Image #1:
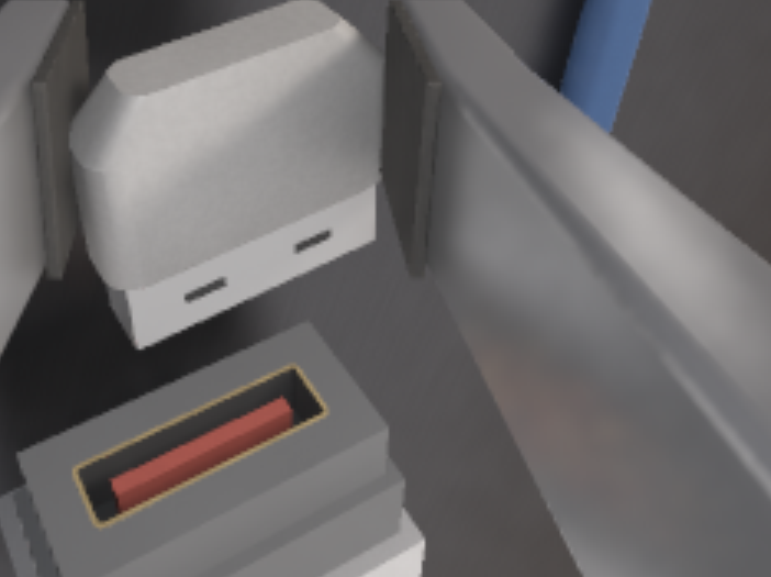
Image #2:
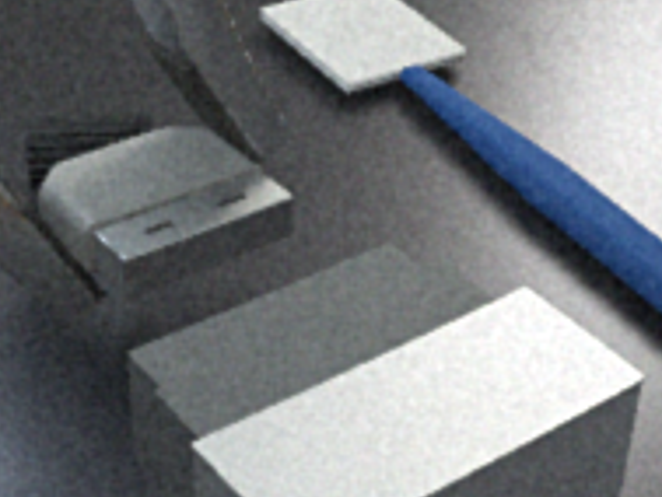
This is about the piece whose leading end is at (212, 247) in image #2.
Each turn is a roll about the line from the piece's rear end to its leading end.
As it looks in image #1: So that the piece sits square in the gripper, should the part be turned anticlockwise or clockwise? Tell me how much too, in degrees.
clockwise, 29°
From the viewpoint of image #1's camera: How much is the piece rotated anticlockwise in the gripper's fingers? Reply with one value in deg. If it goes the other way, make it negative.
+29
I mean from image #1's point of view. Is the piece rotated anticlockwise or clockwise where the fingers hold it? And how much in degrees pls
anticlockwise, 29°
